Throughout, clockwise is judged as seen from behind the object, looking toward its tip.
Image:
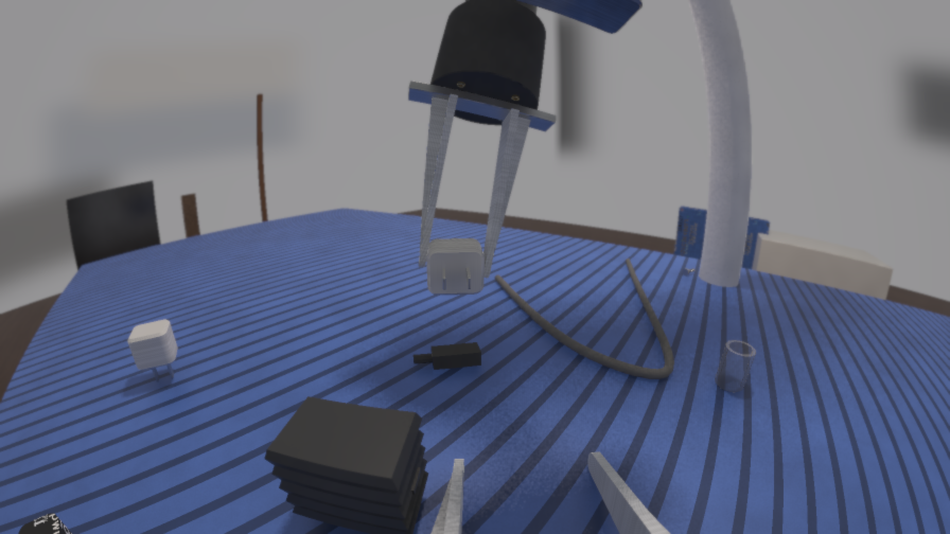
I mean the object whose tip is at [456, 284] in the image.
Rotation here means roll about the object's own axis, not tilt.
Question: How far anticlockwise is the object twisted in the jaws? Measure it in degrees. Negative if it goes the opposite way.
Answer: -12
